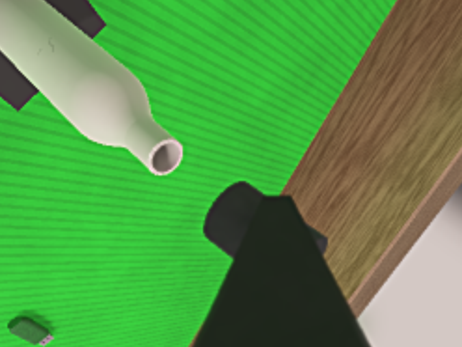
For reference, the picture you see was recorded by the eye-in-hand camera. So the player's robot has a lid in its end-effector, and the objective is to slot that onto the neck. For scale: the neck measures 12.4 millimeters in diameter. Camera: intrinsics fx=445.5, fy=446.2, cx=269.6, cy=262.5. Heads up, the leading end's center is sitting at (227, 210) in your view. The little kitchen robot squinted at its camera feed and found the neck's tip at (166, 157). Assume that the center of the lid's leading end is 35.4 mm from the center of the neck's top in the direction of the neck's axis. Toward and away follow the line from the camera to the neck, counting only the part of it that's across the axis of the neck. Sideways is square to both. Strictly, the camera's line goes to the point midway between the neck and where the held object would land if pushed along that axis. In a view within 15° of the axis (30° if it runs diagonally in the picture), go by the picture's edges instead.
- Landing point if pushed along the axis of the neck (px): (151, 141)
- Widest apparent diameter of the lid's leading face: 69 px
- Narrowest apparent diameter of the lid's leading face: 32 px

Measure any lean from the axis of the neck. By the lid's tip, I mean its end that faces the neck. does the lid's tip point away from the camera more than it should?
no

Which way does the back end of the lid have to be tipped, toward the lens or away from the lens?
Toward the lens

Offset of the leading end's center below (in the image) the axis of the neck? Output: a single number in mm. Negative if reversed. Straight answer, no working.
-1

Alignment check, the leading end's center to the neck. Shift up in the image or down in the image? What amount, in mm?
1 mm down
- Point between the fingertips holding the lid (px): (276, 233)

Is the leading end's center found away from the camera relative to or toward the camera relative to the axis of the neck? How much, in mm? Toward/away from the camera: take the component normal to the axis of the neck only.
9 mm toward

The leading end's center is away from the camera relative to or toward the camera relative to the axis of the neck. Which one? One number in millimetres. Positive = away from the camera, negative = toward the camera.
-9
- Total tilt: 9°
